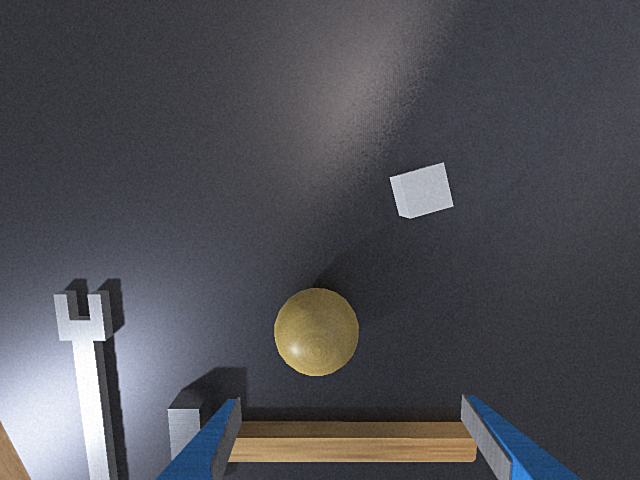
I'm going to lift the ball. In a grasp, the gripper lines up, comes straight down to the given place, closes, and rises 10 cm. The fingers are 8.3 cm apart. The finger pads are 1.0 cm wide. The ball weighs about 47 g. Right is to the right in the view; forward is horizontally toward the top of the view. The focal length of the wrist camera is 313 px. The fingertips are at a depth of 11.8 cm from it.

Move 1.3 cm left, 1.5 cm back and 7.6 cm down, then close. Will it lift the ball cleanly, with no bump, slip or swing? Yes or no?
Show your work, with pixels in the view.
Open fingertips: [251, 347] and [384, 345]
Their height above the table: 3.2 cm
Way in: clear.
The fingers overlap it by 2.1 cm from their tips.
Width at the pads: 5.0 cm
Once gripped, the pads press on it about 15° from head-on.
Weight: about 47 g
Center of mass: [316, 330], 0.8 cm horizontally from the middle of where it's gripped
The pads can hold that.
Answer: Yes
